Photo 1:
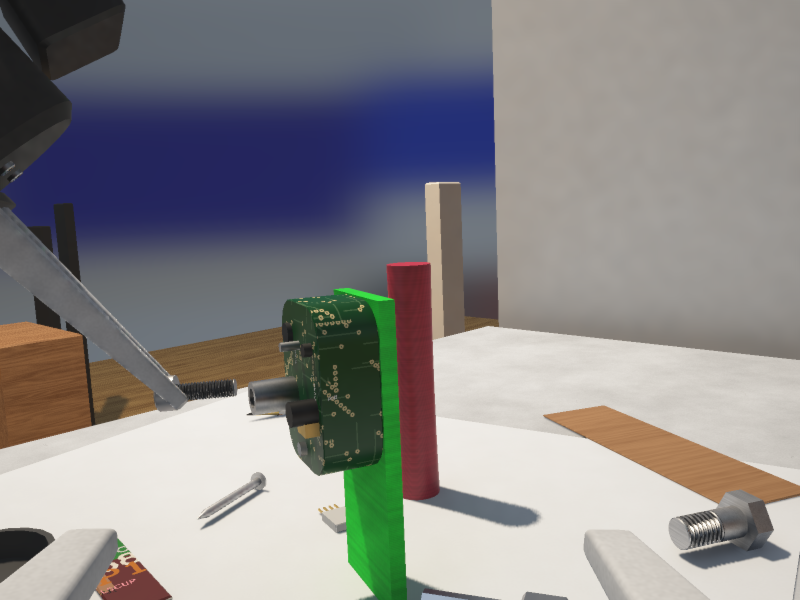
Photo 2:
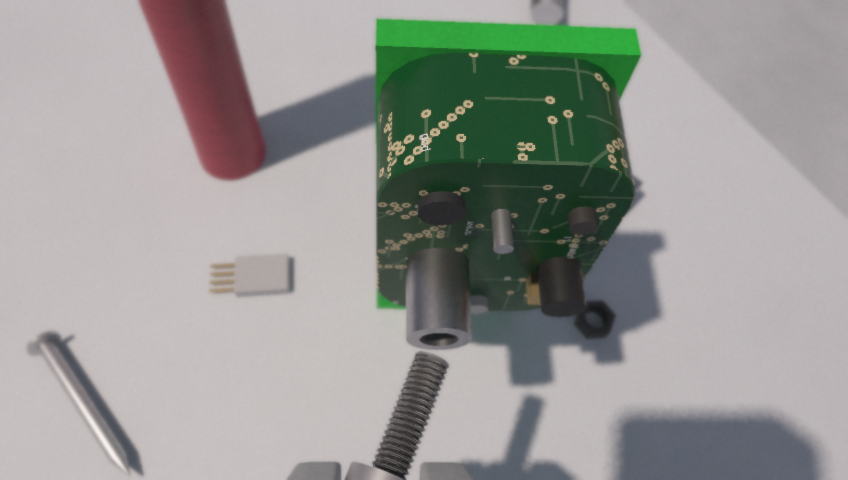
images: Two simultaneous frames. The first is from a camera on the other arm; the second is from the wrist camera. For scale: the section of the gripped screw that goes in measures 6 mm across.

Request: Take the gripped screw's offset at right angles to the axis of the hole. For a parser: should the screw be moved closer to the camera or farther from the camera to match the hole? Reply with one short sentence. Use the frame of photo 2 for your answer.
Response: It should be moved farther from the camera.
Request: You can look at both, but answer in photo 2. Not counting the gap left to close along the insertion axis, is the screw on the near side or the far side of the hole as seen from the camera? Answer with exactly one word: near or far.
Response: near
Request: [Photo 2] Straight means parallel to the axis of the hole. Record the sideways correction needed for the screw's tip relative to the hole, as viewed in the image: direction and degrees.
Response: Left, 21°
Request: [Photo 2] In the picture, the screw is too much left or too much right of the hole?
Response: Too much left
